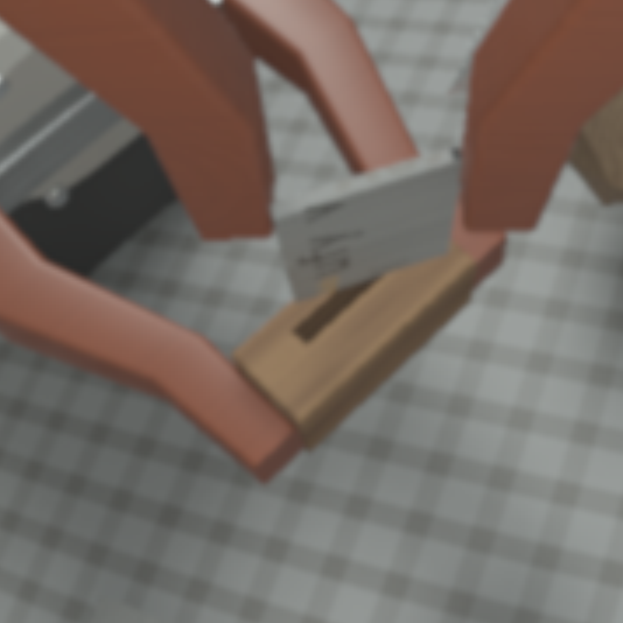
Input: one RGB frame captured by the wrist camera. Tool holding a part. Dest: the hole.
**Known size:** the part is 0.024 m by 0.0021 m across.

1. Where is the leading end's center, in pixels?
(369, 272)

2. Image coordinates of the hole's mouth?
(356, 286)

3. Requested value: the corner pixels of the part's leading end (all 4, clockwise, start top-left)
(290, 291), (443, 242), (448, 254), (295, 304)

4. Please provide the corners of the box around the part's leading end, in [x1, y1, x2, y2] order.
[290, 242, 448, 304]

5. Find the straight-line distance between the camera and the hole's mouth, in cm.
16.2 cm

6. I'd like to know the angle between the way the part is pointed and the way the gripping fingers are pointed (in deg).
6 degrees

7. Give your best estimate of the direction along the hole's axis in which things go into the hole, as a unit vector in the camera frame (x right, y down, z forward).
[-0.01, 0.36, 0.93]

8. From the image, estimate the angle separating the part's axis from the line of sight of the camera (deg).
20 degrees

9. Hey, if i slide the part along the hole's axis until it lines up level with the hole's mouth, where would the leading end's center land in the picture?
(371, 302)

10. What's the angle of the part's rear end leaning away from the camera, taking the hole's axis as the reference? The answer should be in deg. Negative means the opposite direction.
-7

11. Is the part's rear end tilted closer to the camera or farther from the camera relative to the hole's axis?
Closer

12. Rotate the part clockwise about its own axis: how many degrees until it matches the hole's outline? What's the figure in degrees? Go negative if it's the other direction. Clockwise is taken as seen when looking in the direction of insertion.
-26

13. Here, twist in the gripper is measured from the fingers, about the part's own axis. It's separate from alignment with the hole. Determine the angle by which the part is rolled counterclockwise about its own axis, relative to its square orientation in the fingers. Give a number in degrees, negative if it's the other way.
+17

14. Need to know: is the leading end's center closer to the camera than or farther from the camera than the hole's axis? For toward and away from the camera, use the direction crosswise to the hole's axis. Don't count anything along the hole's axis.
Closer

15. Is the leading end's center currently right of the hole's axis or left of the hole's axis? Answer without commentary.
Right

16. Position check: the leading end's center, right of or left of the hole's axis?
Right
